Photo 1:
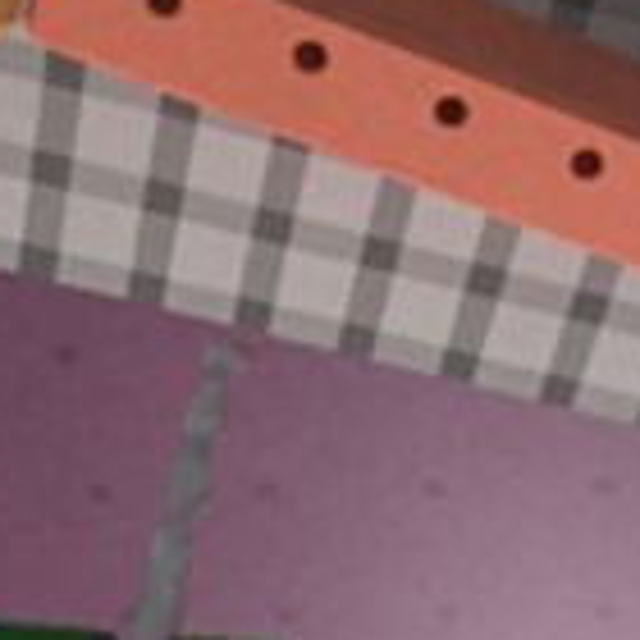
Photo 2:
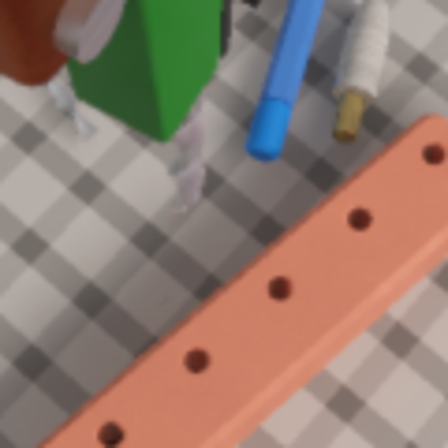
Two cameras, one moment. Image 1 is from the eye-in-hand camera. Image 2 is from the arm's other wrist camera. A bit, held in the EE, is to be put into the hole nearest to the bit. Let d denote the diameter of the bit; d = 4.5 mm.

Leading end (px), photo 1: [226, 354]
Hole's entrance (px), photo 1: [309, 57]
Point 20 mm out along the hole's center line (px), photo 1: [291, 125]
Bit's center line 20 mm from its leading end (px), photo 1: [196, 469]
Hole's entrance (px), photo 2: [195, 360]
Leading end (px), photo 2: [185, 200]
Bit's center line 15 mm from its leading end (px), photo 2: [185, 150]
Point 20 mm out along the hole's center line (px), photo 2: [196, 329]
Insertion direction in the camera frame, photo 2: [-0.03, 0.28, 0.96]
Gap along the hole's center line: 75.0 mm
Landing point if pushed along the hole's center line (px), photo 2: [188, 355]
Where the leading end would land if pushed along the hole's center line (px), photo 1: [310, 45]

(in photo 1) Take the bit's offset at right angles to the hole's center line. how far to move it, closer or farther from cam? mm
farther, 1.6 mm

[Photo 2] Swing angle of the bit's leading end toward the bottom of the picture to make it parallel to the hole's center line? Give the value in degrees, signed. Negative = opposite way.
0
